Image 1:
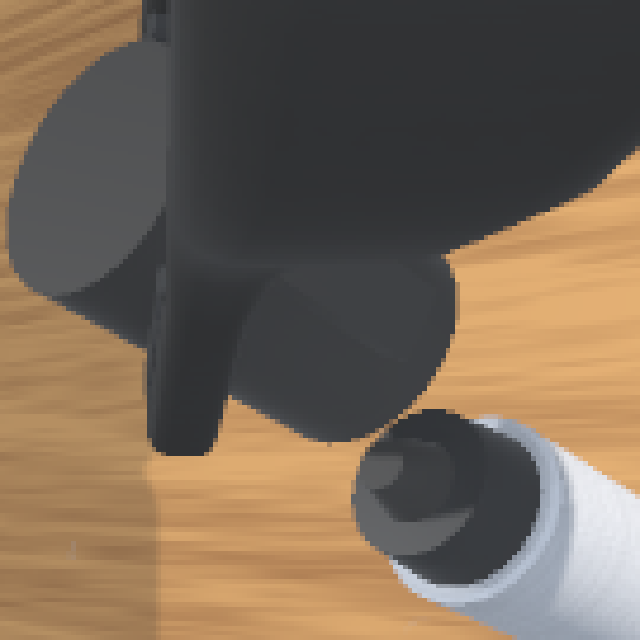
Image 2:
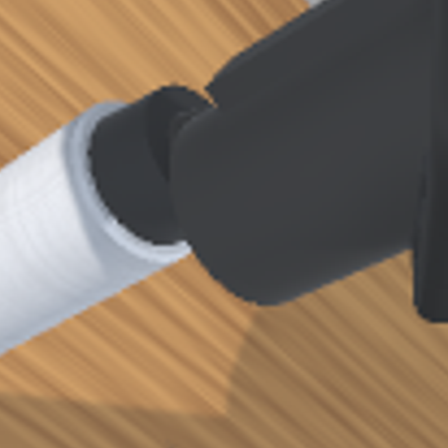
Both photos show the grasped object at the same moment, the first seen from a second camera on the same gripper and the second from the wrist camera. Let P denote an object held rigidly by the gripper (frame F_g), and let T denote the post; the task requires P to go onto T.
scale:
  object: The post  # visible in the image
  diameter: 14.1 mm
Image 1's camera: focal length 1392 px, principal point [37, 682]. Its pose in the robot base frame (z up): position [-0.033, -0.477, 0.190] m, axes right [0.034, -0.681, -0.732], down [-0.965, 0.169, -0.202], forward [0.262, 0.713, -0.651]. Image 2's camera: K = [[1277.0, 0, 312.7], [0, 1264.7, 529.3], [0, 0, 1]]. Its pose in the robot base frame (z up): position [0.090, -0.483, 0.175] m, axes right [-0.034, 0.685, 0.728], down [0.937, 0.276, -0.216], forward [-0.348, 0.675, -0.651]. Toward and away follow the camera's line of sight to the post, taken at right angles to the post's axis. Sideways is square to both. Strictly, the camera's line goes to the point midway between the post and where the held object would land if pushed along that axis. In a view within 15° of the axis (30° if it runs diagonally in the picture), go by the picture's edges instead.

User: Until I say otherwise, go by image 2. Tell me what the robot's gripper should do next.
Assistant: Shift the object 7.0 mm up in the image and 7.6 mm farther from the camera. Then guide it straight on.
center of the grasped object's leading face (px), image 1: [362, 339]
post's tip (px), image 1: [381, 463]
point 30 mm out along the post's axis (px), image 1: [122, 326]
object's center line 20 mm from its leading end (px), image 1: [198, 235]
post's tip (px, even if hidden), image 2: [232, 125]
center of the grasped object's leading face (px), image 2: [242, 211]
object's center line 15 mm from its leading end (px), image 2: [372, 145]
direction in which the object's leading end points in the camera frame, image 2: [-0.73, 0.20, 0.65]
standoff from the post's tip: 2.1 mm
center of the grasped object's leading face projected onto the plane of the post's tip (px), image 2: [226, 219]
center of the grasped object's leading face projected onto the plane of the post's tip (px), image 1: [376, 349]
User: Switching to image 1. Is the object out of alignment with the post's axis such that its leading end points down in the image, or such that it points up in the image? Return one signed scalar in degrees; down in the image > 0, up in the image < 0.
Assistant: +0.5
